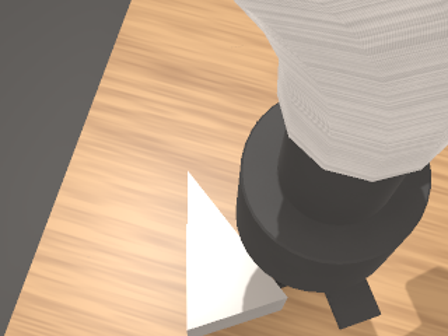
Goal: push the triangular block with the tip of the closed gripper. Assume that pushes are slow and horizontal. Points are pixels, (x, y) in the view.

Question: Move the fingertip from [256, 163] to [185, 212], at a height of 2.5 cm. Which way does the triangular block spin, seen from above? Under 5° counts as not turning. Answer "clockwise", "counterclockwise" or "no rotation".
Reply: counterclockwise
